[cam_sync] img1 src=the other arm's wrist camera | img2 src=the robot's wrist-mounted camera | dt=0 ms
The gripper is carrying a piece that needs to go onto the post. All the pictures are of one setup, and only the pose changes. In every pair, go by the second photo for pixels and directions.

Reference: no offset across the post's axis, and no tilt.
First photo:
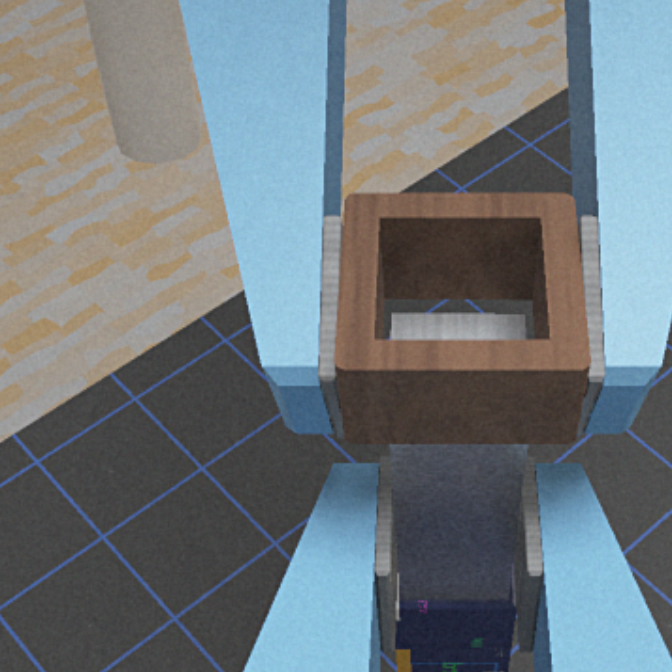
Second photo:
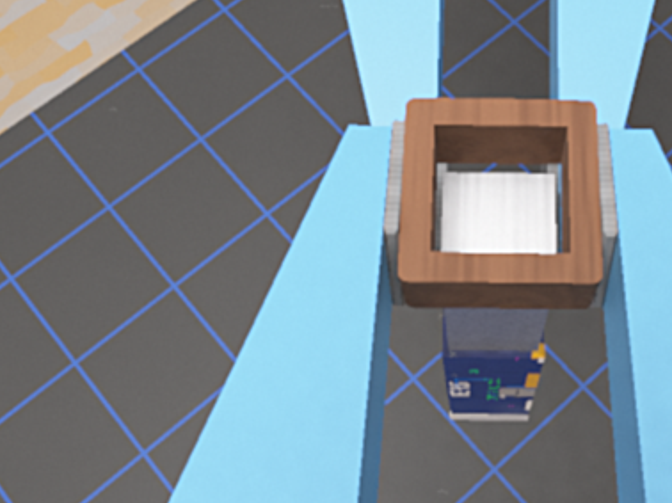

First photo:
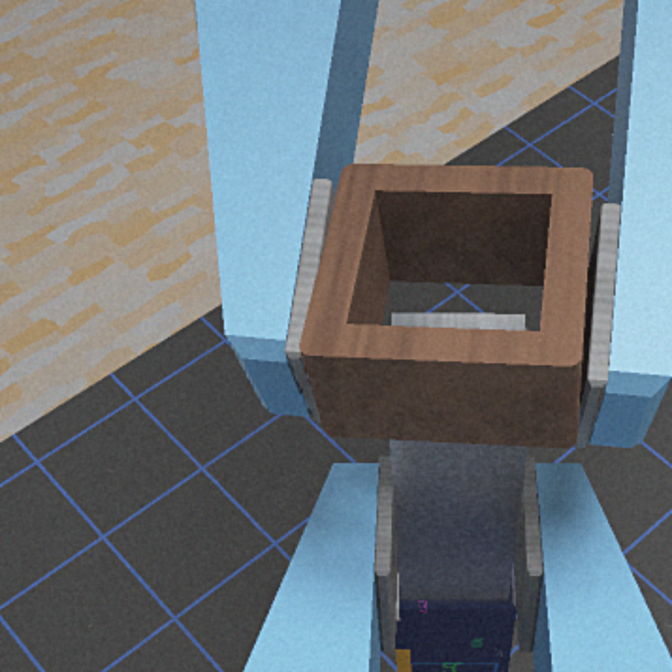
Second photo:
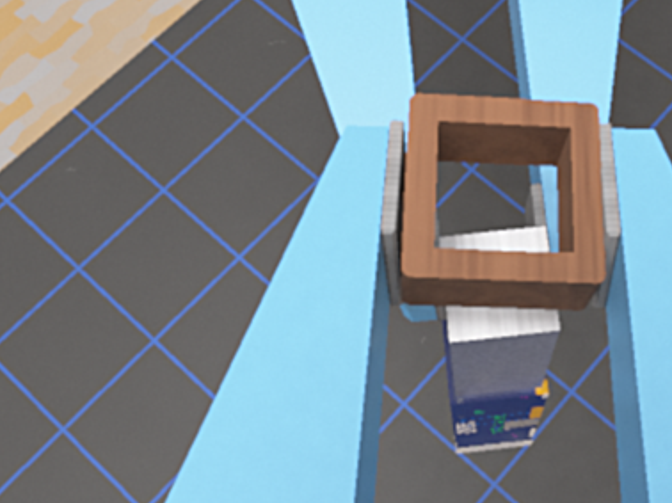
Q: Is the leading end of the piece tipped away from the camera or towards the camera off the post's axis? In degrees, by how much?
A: towards, 1°
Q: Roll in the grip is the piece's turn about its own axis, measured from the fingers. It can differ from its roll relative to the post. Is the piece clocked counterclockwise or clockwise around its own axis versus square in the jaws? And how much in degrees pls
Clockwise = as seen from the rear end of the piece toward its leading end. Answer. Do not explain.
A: 0°
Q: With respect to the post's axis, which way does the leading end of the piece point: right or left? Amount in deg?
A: left, 4°
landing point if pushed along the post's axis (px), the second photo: (494, 244)

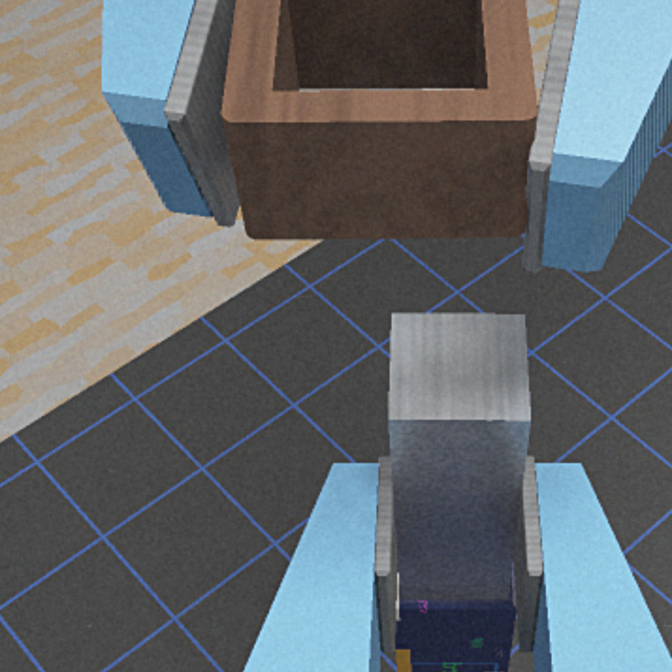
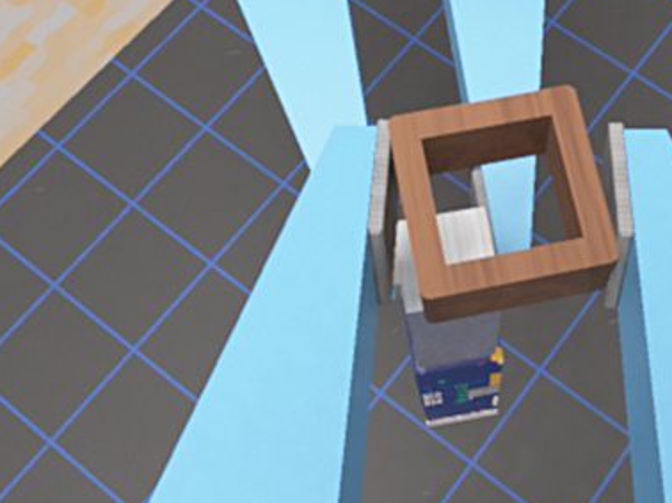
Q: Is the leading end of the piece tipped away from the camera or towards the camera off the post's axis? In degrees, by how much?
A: 0°
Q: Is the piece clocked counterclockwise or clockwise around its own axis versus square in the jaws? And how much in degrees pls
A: counterclockwise, 12°
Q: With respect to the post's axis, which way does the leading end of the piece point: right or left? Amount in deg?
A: 0°
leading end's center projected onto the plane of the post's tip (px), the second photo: (494, 276)

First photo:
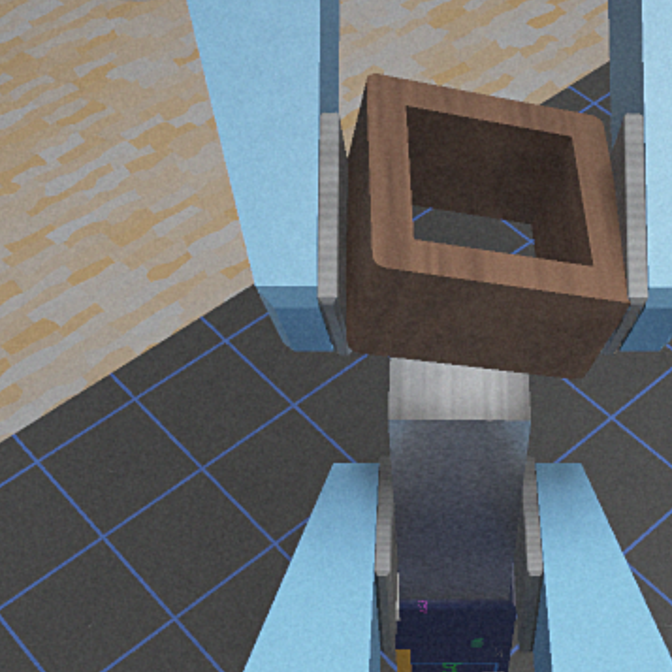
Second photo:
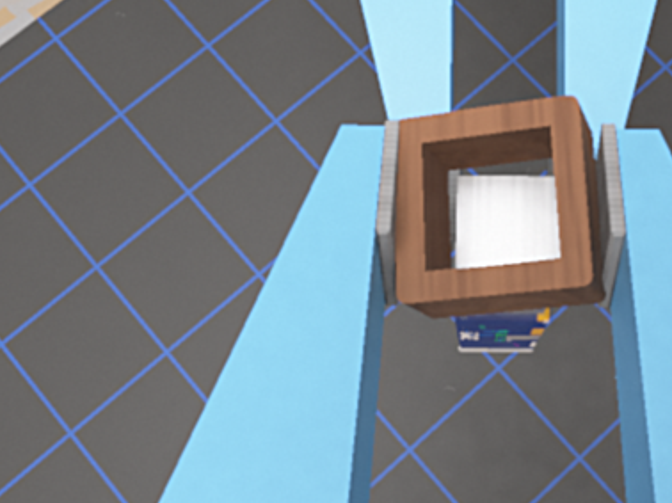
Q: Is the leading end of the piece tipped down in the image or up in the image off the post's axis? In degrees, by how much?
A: down, 2°
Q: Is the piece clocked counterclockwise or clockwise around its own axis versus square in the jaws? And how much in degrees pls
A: counterclockwise, 3°
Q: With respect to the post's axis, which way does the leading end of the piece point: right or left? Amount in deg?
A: right, 15°
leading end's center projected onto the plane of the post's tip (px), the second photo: (507, 240)

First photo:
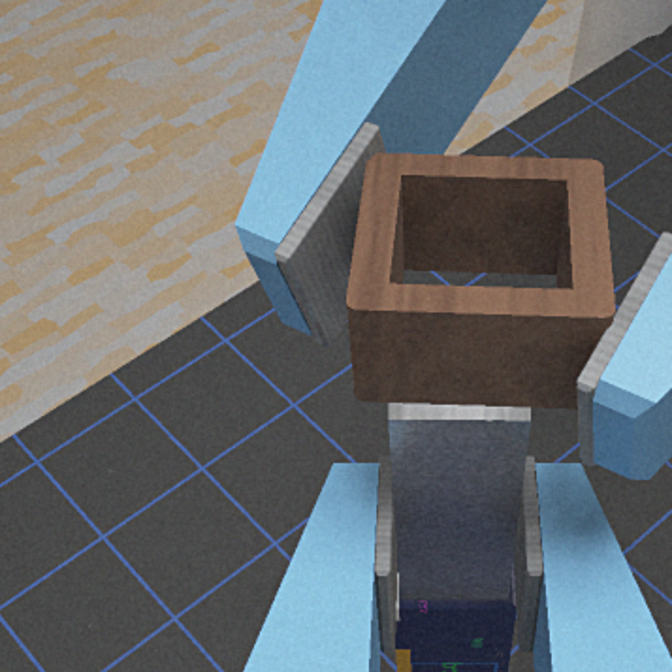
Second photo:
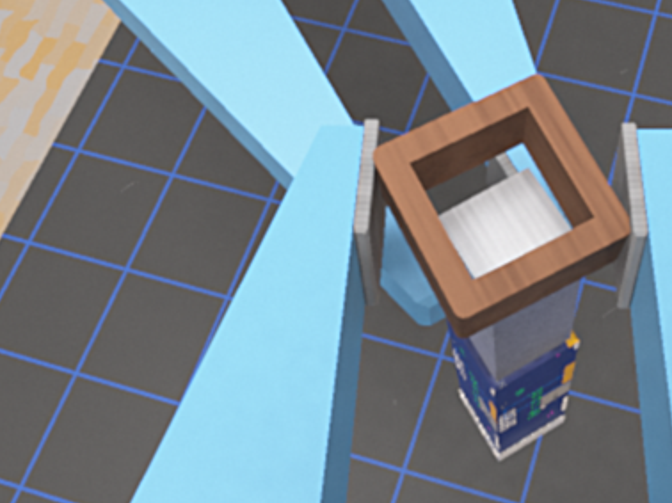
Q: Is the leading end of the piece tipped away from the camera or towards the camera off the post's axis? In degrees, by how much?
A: away, 5°
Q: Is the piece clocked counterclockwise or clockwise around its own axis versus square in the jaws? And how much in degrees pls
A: counterclockwise, 29°
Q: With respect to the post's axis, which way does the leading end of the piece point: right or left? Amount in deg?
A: left, 3°
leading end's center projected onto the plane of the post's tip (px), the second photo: (498, 240)

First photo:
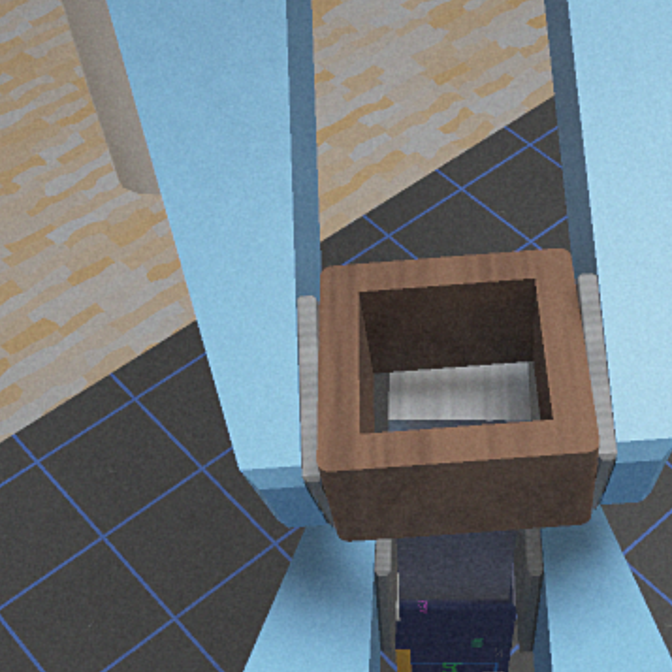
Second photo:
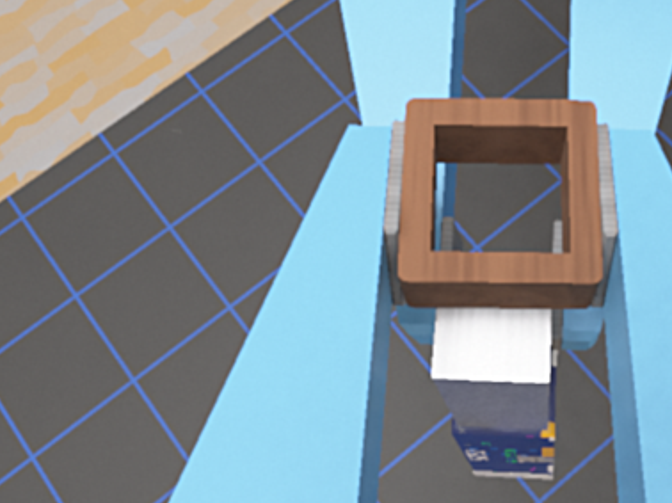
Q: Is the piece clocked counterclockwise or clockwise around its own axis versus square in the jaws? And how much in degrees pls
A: 0°
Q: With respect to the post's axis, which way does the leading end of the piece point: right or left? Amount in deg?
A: left, 4°
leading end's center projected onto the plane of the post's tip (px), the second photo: (500, 233)
